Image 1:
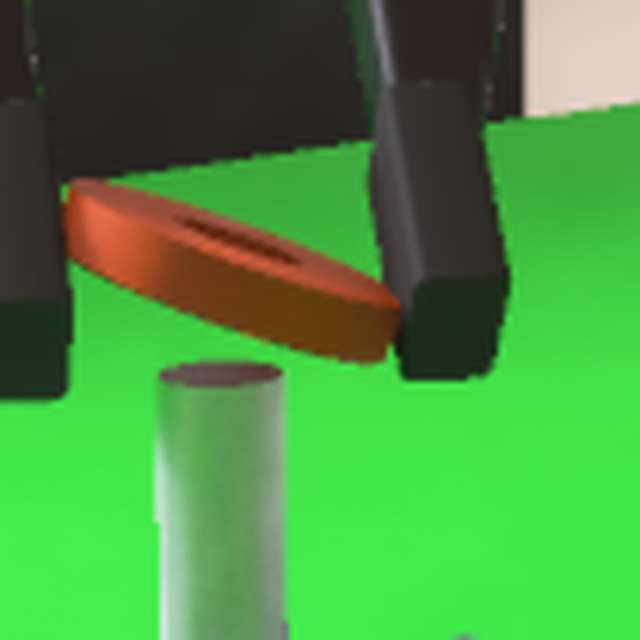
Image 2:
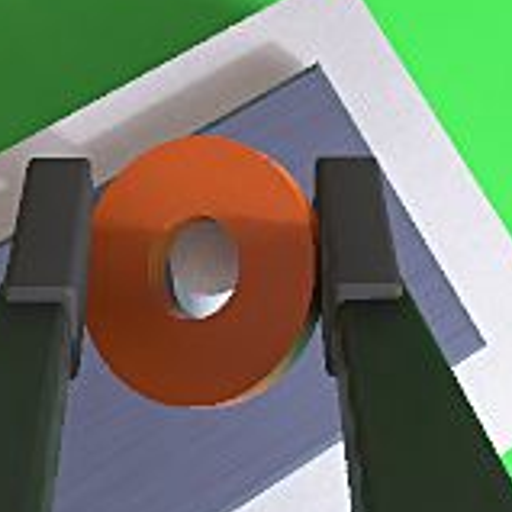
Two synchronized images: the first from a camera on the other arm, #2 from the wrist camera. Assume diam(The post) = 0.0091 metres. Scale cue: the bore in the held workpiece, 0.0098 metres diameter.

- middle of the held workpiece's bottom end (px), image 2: [209, 270]

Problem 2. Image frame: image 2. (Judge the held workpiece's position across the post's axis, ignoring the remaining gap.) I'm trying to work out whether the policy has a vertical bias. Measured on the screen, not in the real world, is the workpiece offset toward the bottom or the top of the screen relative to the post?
Bottom
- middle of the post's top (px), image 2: [210, 249]
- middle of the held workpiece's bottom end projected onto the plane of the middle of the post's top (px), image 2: [209, 275]
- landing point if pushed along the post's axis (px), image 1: [217, 366]
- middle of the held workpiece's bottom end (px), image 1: [216, 301]
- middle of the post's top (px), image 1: [219, 373]

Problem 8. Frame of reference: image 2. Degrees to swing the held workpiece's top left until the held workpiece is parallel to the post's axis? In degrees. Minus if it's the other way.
-22
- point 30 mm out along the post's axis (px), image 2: [212, 204]
